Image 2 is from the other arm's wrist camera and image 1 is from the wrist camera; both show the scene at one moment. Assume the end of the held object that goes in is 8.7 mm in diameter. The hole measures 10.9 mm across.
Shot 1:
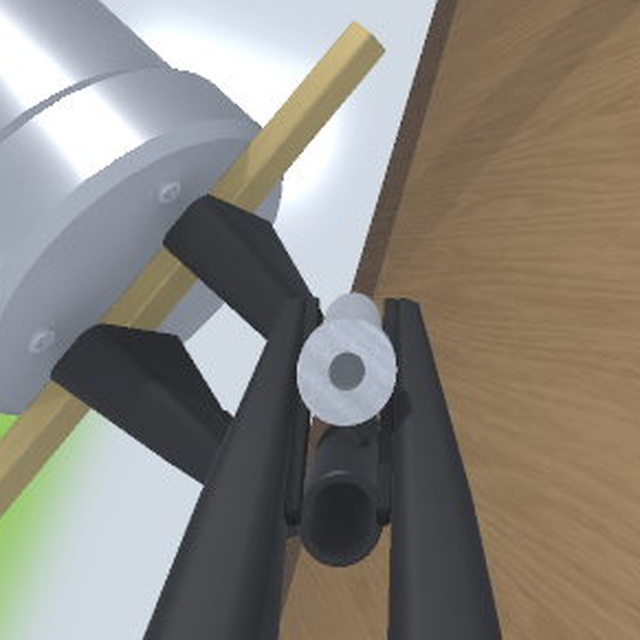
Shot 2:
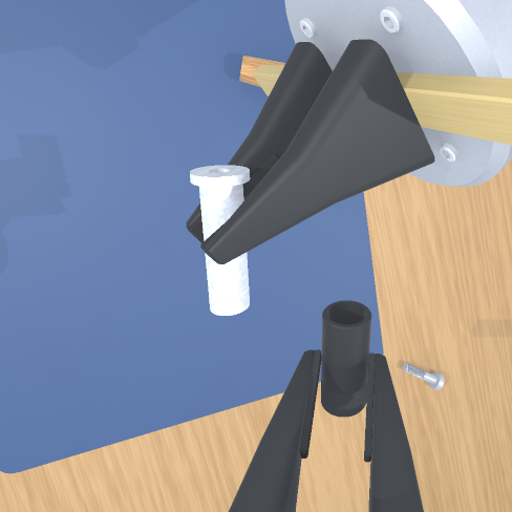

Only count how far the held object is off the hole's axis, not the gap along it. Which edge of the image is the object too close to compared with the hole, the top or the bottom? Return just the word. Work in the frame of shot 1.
top
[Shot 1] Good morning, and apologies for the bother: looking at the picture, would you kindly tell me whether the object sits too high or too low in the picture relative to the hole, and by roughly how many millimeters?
Too high, by 31.7 mm
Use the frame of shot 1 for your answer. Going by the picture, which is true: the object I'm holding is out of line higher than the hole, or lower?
higher
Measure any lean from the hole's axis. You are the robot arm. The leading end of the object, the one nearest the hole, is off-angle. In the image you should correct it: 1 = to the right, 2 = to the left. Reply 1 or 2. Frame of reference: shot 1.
1
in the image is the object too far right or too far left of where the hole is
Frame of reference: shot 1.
too far right
